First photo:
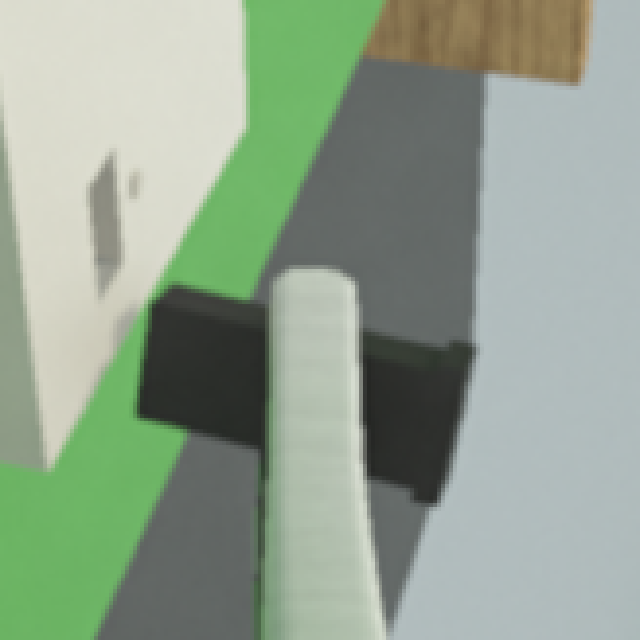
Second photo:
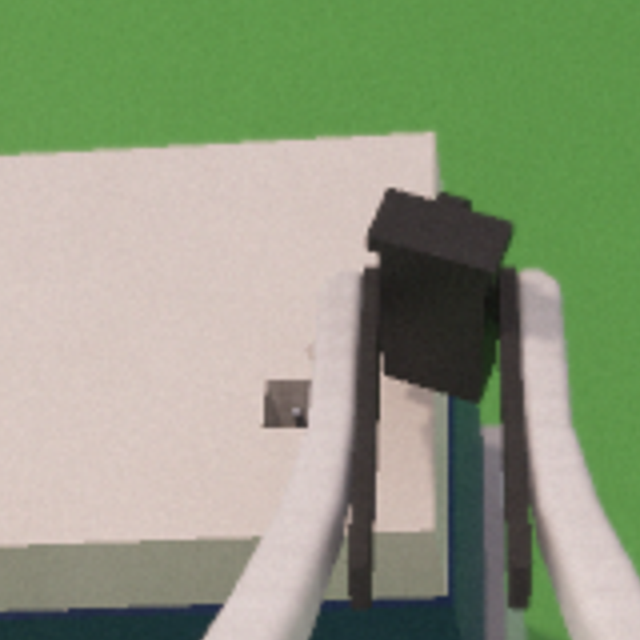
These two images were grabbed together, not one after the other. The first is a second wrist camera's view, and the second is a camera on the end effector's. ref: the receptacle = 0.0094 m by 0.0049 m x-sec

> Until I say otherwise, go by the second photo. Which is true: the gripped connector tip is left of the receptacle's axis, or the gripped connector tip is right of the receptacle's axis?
right
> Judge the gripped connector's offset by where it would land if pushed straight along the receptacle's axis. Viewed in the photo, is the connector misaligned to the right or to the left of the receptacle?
Right
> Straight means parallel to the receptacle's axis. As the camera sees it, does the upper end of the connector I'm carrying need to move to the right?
No
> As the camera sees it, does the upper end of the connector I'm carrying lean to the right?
Yes
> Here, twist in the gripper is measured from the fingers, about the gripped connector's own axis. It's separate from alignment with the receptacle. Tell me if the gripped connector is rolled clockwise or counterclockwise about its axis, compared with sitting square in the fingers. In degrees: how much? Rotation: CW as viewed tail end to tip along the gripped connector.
clockwise, 19°
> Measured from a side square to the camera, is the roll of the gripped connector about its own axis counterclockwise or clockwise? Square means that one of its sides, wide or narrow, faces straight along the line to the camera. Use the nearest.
clockwise
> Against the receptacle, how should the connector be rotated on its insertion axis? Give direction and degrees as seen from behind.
Anticlockwise 19°
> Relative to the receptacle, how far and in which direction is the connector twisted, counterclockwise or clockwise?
It's twisted 19° clockwise.
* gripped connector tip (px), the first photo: (150, 349)
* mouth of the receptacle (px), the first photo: (106, 226)
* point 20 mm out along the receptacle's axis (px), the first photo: (397, 275)
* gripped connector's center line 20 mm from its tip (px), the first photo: (422, 418)
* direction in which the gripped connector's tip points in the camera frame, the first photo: [-0.96, -0.24, 0.16]
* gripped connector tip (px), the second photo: (440, 371)
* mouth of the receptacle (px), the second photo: (315, 402)
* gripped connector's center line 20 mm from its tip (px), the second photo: (440, 247)
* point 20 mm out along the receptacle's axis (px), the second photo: (277, 284)
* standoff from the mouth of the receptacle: 2 mm
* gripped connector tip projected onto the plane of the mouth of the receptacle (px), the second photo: (441, 380)
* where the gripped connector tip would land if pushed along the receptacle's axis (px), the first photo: (126, 344)
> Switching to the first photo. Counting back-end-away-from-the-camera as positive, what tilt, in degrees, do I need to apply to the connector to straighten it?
-3 degrees
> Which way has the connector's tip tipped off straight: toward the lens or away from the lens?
Toward the lens, by 3°.
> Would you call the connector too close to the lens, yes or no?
No
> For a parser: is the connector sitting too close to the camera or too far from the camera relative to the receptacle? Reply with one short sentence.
It is too far from the camera.
